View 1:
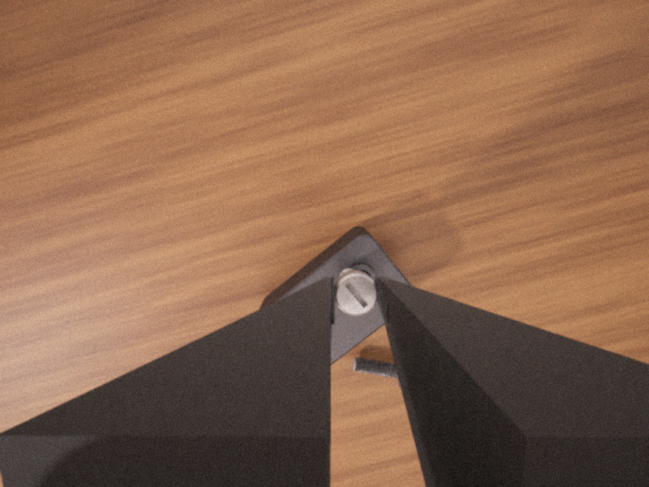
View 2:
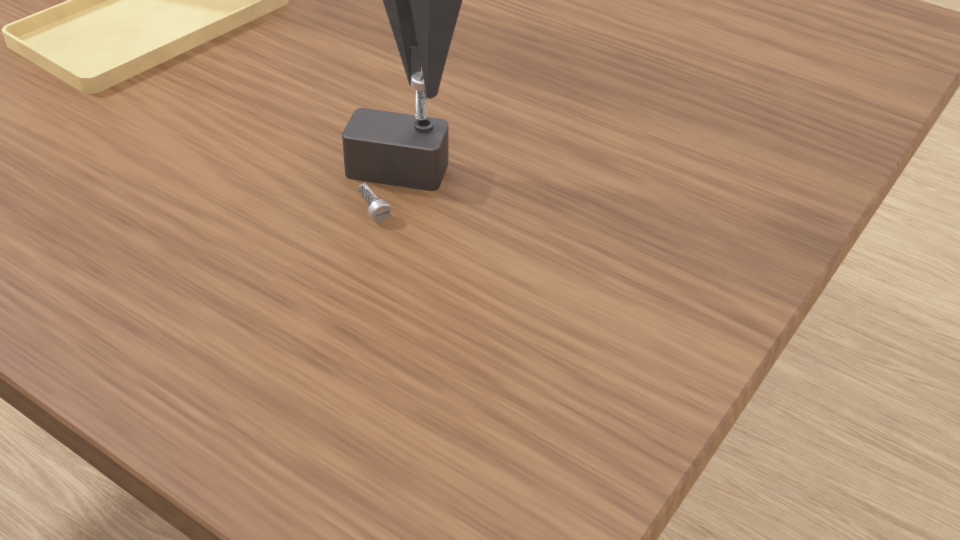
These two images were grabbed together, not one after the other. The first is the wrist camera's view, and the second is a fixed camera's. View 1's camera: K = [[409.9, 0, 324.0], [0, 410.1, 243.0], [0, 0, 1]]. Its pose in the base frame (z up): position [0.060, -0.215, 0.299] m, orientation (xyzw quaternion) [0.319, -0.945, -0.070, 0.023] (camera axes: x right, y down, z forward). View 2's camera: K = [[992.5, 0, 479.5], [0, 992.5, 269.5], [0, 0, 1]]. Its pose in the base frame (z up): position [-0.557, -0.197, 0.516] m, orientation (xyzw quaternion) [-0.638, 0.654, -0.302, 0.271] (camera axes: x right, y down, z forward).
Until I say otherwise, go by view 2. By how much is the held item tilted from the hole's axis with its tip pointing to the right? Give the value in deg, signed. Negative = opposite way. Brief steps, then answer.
Tip at (420, 116)
30 mm back along its center line: (422, 79)
If it were straight, that would be at (420, 79)
The difference has a component of 2.2 px to the right
At about 1.48 px/mm, that's 2.2 / 1.48 = 1.5 mm
Its tail end leans asin(1.5 / 30) = 3° that way, so its tip points to the left
Answer: -3

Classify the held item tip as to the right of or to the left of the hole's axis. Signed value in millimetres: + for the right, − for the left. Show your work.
Tip at (420, 116), hole at (424, 123)
Gap along the axis ≈ 1.5 mm
Pushed straight in, it lands at (420, 118)
Its miss has a component of 3.3 px to the left
Scale that way ≈ 1.44 px/mm
Offset = 3.3 / 1.44 = 2.3 mm
Answer: -2.3

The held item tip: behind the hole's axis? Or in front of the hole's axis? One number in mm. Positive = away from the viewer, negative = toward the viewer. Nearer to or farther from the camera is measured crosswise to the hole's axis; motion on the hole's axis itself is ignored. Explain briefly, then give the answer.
View 2: tip at (420, 116), hole at (424, 123)
View 1: tip at (348, 277), hole at (361, 279)
Let g be the gap along the axis, d the offset away from view 2's camera, and s the offset to the right in view 2
s ≈ -2.3 mm
In view 2 it looks 4.3 mm out along the axis: 0.83 g + 0.56 d = 4.3
In view 1 it looks -2.8 mm out along the axis: 0.25 g - 0.82 d - 0.52 s = -2.8
Solving: g = 1.6 mm, d = 5.4 mm
Answer: 5.4

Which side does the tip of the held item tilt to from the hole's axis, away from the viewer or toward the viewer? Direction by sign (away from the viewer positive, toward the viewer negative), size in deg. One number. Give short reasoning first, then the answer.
Tip at (420, 116)
30 mm back along its center line: (422, 79)
If it were straight, that would be at (420, 79)
The difference has a component of 0.1 px toward the viewer
At about 0.78 px/mm, that's 0.1 / 0.78 = 0.1 mm
Its tail end leans asin(0.1 / 30) = 0° that way
Answer: 0
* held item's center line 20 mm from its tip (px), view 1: (353, 287)
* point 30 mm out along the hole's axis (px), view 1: (368, 299)
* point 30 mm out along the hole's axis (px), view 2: (423, 85)
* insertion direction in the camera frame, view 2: [-0.03, 0.74, 0.67]
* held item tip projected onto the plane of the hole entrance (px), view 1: (348, 276)

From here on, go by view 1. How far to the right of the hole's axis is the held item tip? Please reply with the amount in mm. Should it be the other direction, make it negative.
-5.7

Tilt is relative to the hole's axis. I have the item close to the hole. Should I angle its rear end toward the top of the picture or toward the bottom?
Bottom

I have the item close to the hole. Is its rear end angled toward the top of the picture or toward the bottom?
Top
